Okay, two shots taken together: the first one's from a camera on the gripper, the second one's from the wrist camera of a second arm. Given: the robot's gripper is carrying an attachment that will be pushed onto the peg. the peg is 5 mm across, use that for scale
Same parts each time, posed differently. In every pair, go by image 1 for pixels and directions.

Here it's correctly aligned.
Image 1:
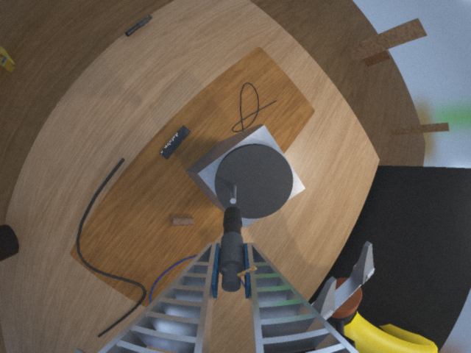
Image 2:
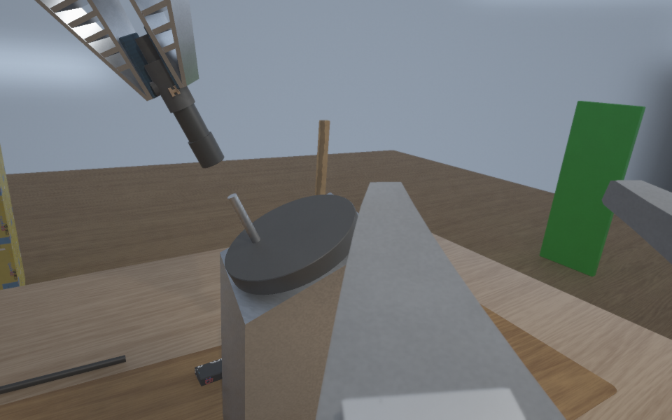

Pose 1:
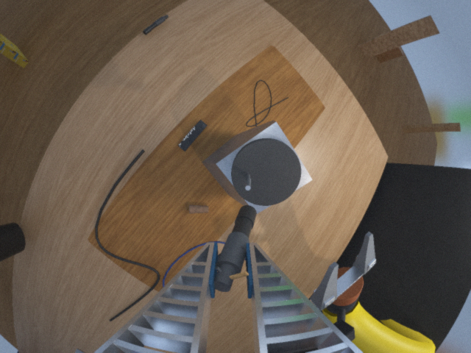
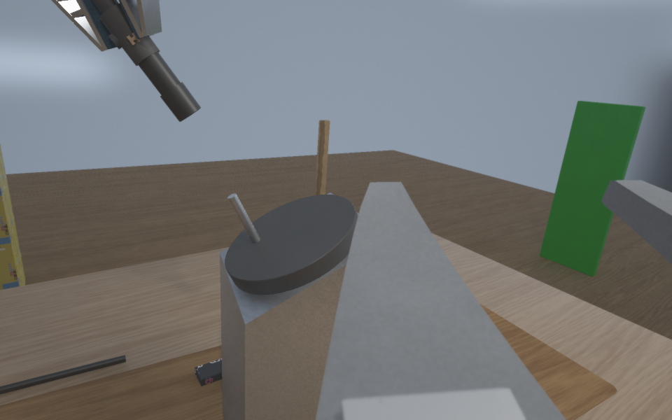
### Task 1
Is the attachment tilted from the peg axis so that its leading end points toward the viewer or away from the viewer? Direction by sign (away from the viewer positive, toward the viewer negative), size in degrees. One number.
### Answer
-1
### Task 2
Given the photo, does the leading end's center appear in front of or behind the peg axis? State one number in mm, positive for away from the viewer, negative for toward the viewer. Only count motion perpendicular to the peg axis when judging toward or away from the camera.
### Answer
-2.1
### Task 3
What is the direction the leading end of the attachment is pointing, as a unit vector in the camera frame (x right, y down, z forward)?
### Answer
[0.24, -0.37, 0.90]

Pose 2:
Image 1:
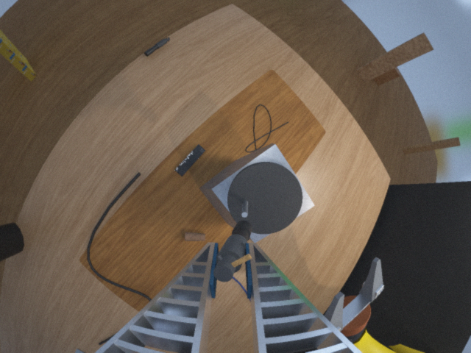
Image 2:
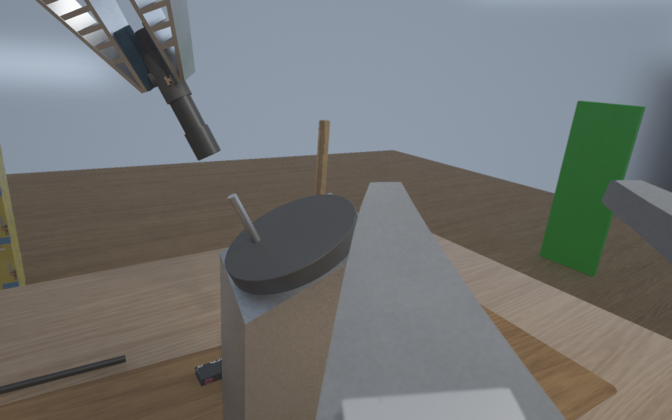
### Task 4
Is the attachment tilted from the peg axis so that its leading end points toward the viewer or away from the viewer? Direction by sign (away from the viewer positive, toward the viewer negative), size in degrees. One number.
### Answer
10
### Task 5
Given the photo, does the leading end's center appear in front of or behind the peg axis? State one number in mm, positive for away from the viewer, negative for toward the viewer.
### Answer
0.0
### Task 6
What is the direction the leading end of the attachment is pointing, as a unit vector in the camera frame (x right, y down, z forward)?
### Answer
[0.18, -0.04, 0.98]

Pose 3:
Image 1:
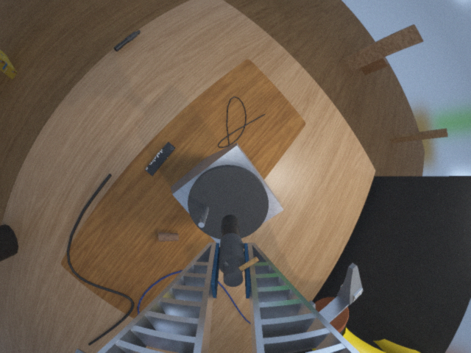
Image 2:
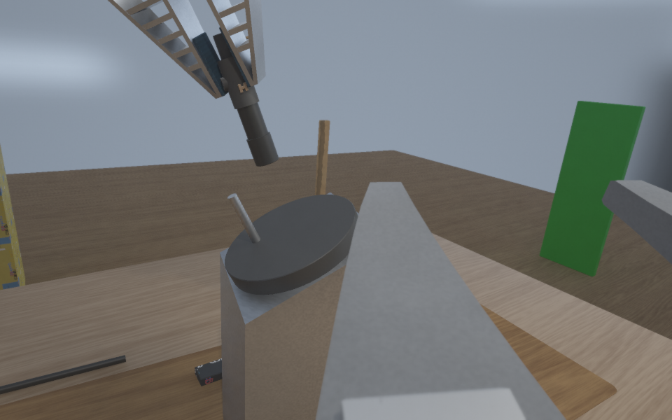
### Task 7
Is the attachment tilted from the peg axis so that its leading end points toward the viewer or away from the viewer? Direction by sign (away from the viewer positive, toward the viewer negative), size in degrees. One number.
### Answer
8
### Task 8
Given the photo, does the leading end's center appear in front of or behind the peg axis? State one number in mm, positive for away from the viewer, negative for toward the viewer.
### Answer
-13.3
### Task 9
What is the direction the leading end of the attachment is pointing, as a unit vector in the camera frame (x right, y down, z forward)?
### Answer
[-0.05, -0.16, 0.99]

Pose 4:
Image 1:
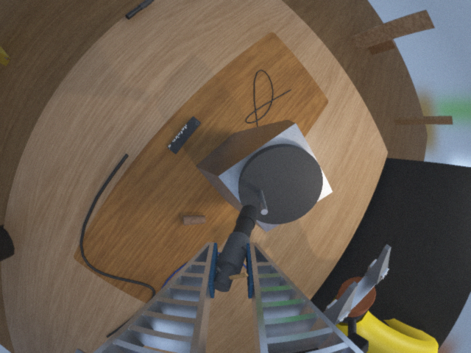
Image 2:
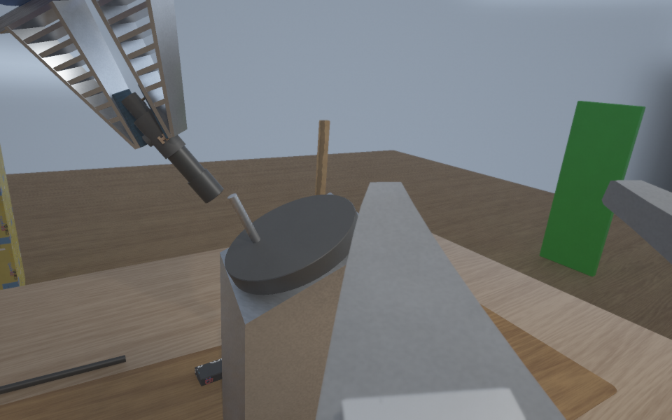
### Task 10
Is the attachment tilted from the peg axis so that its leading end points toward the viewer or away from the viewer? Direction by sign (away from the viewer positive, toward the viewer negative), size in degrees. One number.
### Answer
4
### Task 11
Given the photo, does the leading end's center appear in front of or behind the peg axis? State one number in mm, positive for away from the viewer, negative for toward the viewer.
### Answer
-3.4
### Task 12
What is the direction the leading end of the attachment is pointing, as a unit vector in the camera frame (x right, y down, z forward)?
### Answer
[0.26, -0.38, 0.89]
